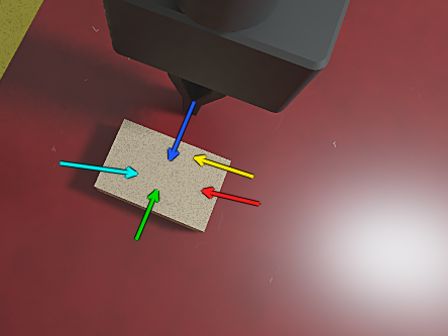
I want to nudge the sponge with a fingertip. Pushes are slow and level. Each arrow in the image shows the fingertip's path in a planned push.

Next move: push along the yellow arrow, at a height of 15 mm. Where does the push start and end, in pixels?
From (252, 176) to (195, 158)

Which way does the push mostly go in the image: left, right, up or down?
left

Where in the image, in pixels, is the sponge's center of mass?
(162, 176)

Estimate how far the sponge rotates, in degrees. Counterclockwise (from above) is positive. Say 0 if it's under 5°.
12
